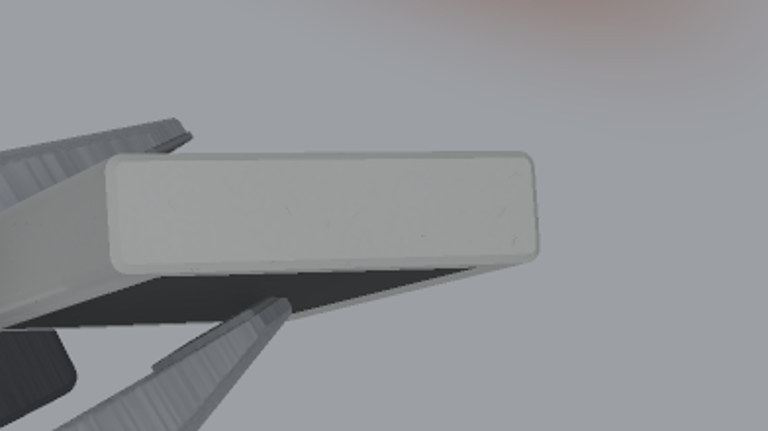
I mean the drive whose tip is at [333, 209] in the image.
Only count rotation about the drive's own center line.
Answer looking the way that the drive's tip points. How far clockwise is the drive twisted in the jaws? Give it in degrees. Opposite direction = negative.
-28
